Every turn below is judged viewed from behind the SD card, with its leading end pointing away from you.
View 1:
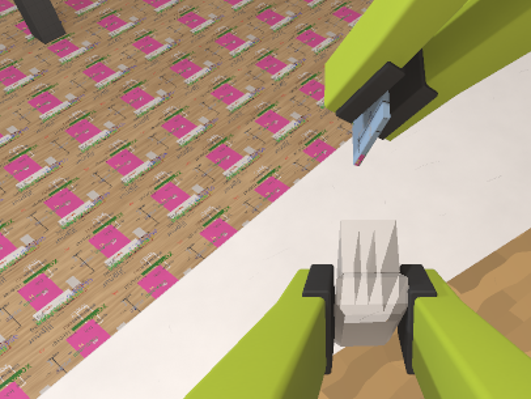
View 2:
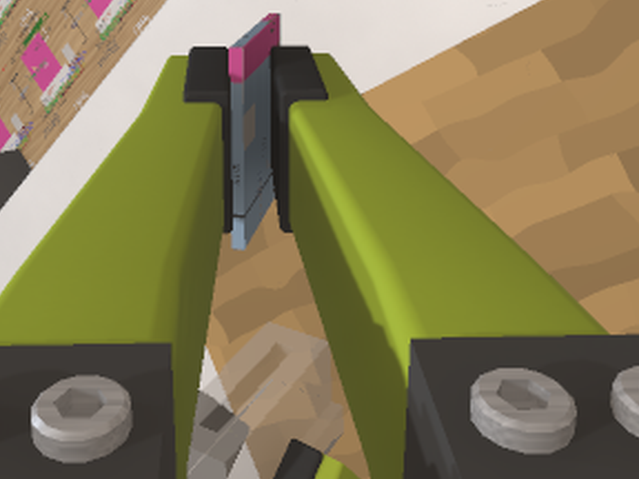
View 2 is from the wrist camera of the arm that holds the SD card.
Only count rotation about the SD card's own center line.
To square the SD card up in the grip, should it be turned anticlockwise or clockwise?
Anticlockwise
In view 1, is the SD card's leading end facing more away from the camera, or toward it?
Toward
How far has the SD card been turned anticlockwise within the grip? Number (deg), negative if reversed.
-17
